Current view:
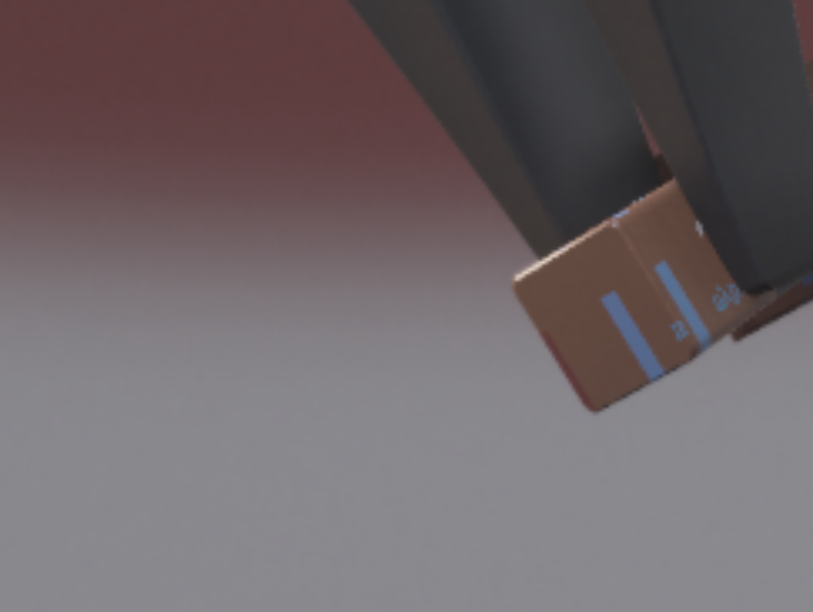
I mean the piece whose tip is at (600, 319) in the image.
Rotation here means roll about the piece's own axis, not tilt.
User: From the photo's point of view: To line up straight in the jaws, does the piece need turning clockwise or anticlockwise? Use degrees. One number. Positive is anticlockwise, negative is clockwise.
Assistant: -6

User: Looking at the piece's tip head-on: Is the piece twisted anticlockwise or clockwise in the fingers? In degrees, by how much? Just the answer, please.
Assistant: 6° anticlockwise

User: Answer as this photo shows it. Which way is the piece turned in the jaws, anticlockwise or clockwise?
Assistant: Anticlockwise
